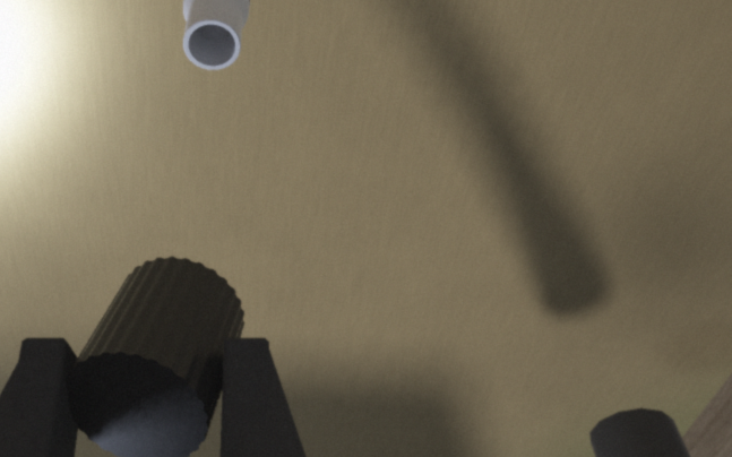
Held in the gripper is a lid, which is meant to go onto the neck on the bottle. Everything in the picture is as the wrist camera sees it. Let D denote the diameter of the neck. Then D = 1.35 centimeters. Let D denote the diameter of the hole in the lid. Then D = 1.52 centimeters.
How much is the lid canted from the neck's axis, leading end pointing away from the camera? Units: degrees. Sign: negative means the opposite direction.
9
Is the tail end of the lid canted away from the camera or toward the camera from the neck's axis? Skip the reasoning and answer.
Toward
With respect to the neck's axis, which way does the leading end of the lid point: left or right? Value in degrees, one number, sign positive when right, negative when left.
13
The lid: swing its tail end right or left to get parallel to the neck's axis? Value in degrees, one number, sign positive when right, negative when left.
13
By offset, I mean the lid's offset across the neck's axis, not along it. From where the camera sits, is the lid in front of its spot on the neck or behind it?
behind
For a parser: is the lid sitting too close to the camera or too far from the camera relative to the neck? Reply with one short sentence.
It is too far from the camera.
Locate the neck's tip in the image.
[211, 45]
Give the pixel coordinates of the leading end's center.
[182, 309]
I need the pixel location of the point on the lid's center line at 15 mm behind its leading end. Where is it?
[150, 377]
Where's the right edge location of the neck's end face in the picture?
[240, 49]
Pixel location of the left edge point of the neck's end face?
[183, 41]
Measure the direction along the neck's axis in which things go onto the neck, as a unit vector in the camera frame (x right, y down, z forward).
[0.00, -0.64, 0.77]
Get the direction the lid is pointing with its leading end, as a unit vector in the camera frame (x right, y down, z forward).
[0.20, -0.47, 0.86]
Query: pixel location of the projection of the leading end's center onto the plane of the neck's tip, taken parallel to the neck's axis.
[211, 53]
